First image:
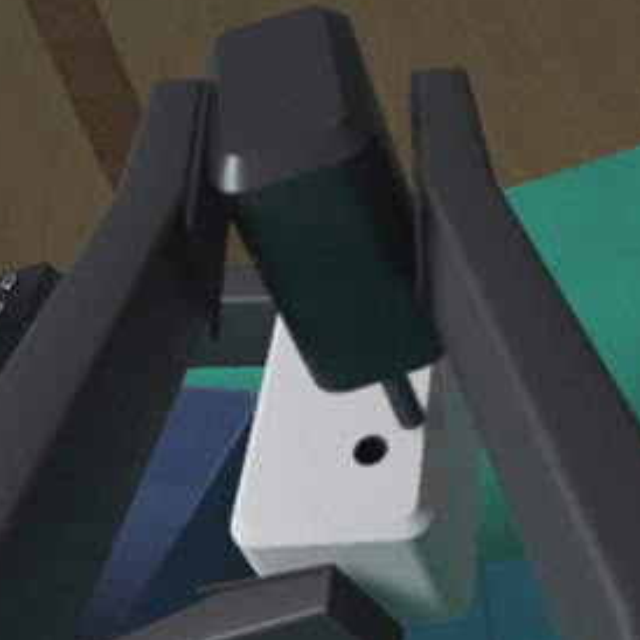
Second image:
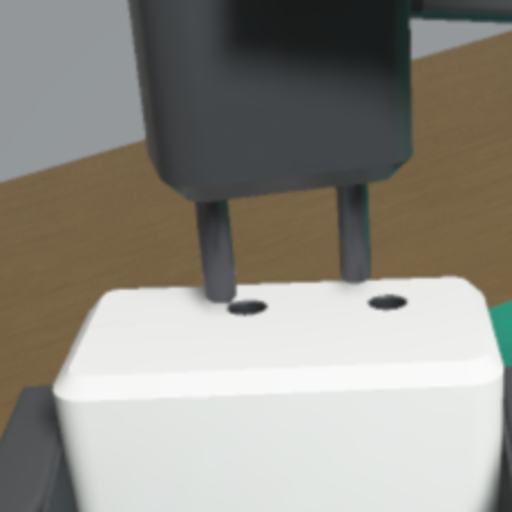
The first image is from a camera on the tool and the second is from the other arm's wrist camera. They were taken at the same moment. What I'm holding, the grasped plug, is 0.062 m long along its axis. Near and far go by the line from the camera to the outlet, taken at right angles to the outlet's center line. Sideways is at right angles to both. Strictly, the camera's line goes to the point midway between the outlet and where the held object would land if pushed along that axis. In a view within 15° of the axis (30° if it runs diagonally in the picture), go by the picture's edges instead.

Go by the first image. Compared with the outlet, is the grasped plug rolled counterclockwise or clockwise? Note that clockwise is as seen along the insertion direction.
Counterclockwise

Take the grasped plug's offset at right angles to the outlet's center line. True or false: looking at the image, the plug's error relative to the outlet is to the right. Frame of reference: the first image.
True

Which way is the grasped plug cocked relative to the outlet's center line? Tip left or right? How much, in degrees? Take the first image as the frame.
0 degrees

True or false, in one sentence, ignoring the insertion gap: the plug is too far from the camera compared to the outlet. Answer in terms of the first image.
True, it is too far from the camera.

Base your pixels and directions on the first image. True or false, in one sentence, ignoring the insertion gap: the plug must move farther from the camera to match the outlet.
False, it must not move farther from the camera.

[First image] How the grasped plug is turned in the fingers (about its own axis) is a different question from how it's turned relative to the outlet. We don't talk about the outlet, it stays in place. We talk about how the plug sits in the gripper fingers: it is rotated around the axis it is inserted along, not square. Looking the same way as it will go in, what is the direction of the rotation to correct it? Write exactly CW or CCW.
CW

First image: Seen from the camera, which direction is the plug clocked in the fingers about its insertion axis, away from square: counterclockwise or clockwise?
counterclockwise
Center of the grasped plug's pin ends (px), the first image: [401, 371]
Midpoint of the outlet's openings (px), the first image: [377, 397]
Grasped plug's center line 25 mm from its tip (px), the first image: [357, 268]
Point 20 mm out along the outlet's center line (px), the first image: [341, 317]
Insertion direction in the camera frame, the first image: [0.23, 0.73, 0.64]
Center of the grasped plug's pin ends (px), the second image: [290, 288]
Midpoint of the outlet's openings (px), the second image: [317, 305]
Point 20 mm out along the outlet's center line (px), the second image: [308, 159]
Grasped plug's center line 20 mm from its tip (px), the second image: [279, 144]
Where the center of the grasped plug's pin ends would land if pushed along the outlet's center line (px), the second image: [290, 295]
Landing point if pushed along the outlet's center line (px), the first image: [403, 375]
